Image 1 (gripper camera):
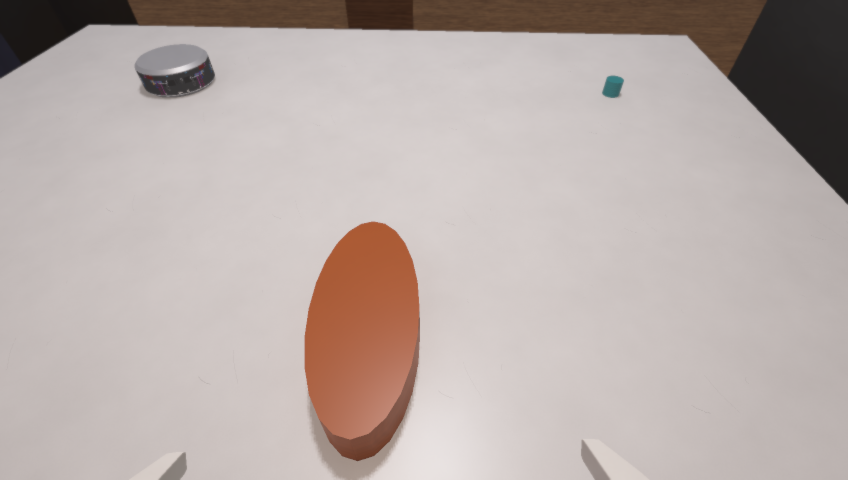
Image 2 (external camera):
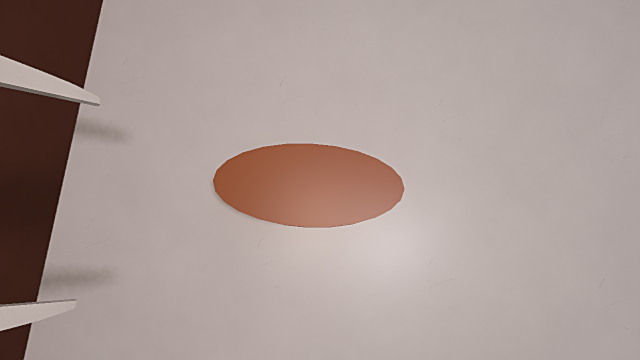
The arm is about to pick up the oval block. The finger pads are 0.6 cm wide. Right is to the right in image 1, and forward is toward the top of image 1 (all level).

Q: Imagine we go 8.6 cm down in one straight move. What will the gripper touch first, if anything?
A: Nothing
